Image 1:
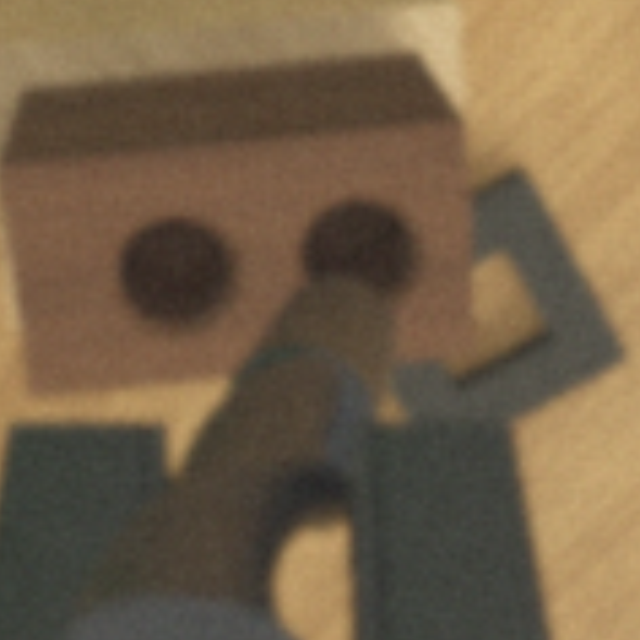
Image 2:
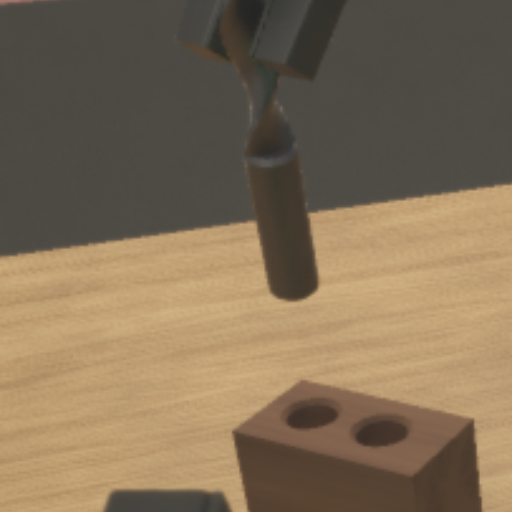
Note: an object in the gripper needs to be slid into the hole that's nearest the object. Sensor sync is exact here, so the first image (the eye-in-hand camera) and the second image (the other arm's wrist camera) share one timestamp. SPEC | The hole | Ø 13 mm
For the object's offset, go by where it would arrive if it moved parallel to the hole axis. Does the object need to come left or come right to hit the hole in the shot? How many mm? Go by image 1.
Right, 4 mm
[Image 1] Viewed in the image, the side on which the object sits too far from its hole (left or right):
Left
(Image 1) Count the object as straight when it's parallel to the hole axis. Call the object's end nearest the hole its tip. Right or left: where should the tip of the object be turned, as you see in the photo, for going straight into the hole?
left
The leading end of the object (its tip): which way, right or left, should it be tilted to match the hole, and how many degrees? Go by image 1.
Left, 6.5°
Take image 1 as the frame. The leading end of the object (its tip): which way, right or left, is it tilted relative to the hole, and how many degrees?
Right, 6.5°
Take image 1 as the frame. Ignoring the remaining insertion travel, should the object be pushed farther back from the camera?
Yes.
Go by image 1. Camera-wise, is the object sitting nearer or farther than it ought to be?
nearer
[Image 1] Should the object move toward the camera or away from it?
away
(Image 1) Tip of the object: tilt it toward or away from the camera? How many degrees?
Toward, 13.1°
